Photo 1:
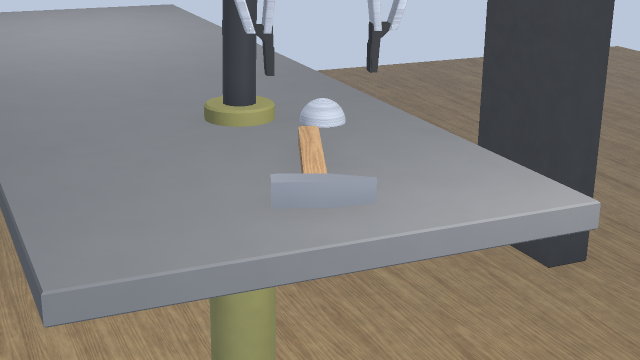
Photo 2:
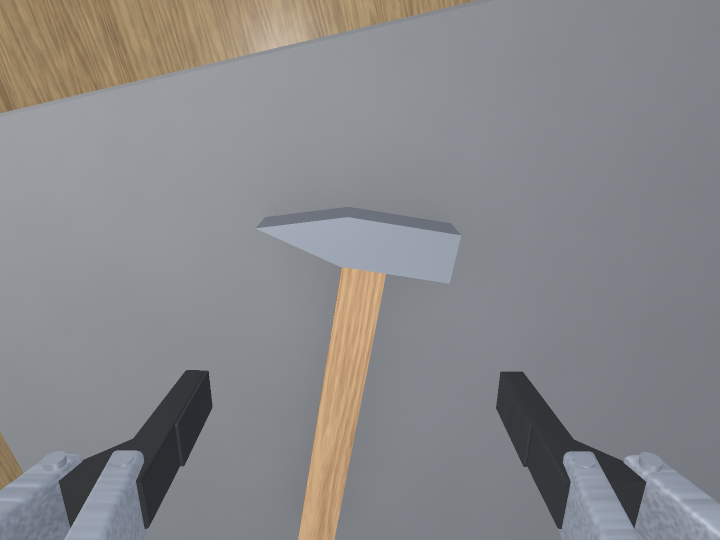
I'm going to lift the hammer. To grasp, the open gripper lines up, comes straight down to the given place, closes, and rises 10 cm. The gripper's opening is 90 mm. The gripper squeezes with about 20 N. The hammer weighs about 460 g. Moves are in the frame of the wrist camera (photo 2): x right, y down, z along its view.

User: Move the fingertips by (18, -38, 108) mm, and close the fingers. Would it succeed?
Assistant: Yes.

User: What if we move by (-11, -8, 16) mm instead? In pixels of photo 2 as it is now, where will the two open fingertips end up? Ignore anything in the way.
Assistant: (194, 354) and (453, 355)

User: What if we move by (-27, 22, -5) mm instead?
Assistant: (115, 466) and (413, 466)
